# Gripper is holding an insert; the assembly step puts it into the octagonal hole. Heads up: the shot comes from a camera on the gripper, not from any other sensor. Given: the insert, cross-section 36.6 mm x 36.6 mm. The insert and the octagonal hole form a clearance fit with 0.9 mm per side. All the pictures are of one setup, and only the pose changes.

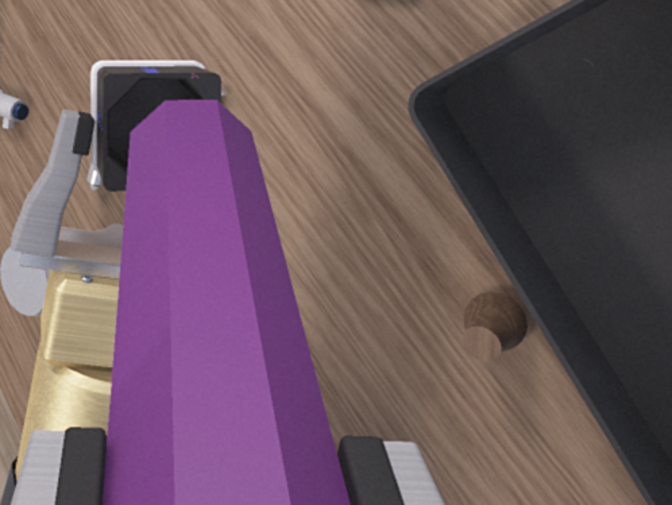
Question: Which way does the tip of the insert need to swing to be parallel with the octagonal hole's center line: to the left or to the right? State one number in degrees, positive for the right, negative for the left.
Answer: -10
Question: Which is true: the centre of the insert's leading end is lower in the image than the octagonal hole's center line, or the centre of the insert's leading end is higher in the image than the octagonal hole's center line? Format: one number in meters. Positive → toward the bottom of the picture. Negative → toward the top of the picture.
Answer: -0.001
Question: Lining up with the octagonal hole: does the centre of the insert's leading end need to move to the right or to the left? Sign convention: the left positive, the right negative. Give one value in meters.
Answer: 0.002
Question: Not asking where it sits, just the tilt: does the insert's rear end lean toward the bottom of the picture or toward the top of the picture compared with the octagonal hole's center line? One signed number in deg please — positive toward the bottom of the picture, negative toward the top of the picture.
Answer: 19
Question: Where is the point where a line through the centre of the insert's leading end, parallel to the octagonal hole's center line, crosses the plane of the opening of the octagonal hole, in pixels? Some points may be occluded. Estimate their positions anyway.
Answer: (168, 129)

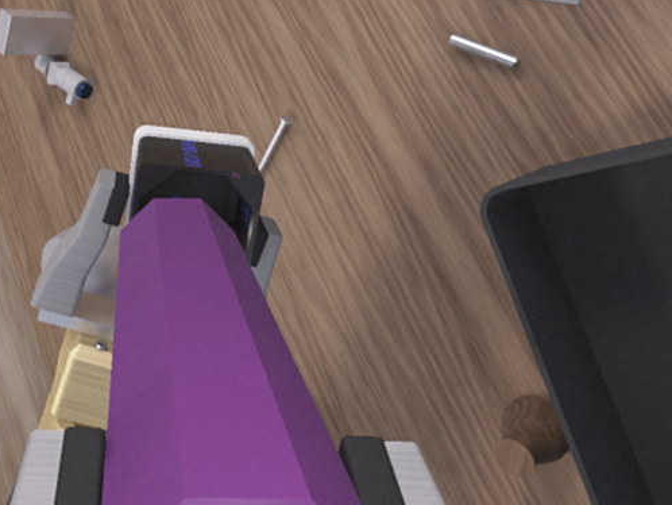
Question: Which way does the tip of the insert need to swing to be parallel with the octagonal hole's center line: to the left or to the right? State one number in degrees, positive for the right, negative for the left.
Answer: 2
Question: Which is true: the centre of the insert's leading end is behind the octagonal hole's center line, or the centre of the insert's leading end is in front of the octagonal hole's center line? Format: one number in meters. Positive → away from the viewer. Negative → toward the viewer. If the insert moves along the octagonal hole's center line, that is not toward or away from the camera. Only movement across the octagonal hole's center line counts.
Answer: 0.001
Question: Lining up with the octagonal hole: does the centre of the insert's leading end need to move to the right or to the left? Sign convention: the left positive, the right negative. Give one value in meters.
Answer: -0.007
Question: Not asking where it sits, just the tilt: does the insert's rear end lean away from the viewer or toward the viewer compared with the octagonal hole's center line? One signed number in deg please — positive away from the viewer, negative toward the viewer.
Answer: -8
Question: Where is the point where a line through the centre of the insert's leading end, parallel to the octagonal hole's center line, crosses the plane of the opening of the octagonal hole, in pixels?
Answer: (174, 232)

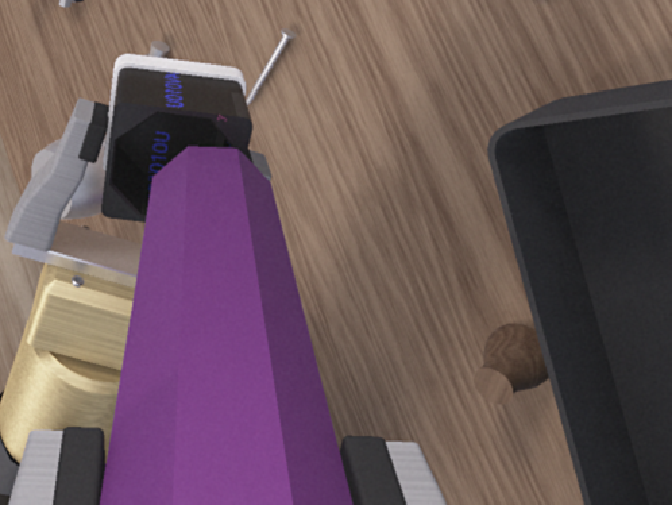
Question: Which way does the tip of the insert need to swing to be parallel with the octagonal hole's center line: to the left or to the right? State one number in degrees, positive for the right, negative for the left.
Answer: -3
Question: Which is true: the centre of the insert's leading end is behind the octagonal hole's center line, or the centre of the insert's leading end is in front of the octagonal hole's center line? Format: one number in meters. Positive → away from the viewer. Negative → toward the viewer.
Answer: 0.010
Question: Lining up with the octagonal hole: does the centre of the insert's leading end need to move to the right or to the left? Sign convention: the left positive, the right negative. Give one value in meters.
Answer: 0.011
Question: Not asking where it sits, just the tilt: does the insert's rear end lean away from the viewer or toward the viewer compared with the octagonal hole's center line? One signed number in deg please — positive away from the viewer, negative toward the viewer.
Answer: -9
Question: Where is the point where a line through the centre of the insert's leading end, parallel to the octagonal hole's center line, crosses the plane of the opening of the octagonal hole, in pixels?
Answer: (209, 193)

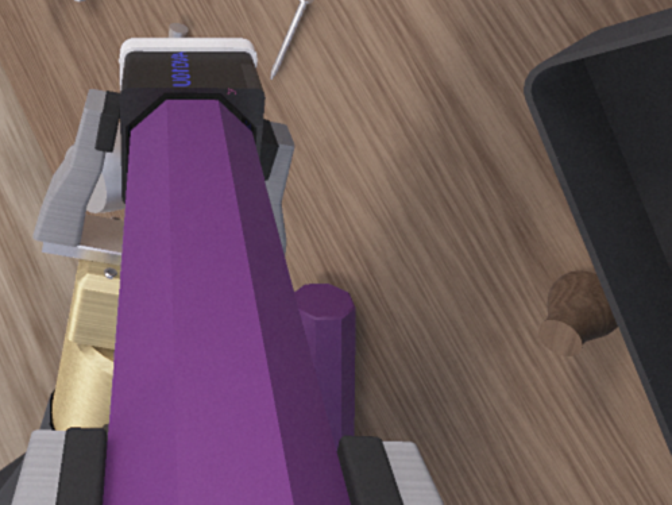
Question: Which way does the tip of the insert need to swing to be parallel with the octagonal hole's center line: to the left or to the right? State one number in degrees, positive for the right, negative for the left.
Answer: 0
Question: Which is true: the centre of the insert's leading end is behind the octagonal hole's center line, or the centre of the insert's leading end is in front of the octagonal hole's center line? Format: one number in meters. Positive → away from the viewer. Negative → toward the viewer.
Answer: 0.000
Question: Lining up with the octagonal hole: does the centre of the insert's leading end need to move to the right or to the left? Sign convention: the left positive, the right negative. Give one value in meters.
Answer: 0.000
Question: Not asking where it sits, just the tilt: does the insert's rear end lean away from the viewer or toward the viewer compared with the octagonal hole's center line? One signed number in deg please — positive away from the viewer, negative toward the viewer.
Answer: 0
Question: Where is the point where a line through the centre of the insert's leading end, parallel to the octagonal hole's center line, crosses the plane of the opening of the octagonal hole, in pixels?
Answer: (190, 150)

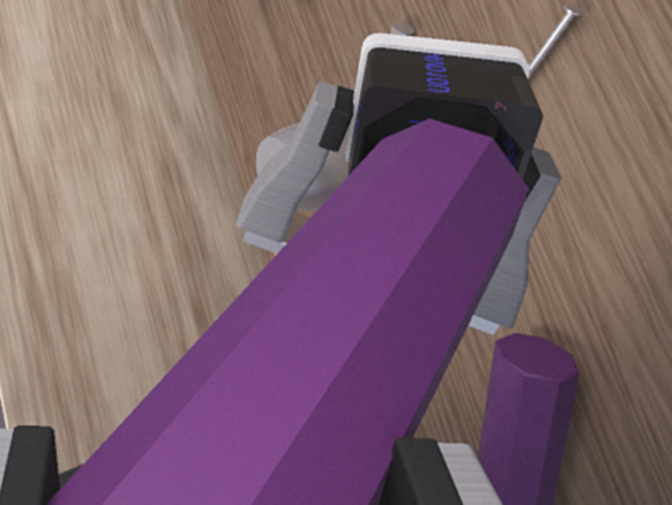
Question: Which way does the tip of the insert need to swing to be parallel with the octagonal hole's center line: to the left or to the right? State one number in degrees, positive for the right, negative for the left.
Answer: -20
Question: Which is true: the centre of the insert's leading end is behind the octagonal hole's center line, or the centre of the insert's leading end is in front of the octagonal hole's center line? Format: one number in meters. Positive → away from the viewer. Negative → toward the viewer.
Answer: 0.002
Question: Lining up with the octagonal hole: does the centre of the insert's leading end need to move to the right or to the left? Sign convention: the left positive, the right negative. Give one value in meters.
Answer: 0.002
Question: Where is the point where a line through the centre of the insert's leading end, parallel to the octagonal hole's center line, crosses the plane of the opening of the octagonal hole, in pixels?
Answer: (444, 170)

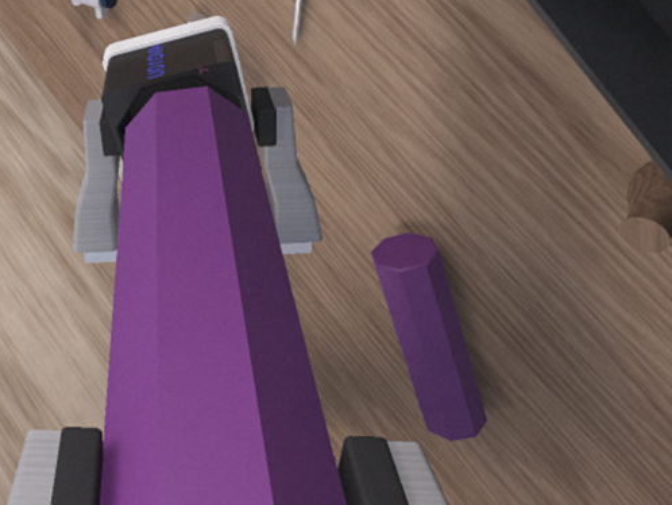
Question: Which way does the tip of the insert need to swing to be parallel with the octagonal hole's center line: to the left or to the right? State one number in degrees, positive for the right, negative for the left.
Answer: 0
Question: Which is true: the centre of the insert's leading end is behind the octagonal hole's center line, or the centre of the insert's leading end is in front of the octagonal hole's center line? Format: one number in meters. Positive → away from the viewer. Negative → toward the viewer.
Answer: -0.003
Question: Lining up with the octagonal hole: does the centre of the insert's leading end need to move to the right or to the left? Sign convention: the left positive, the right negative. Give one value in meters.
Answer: 0.002
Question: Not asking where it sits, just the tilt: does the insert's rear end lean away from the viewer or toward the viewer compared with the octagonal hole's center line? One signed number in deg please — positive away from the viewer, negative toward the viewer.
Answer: 2
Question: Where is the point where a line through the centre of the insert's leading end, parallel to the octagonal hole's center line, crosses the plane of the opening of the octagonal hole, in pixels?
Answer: (187, 127)
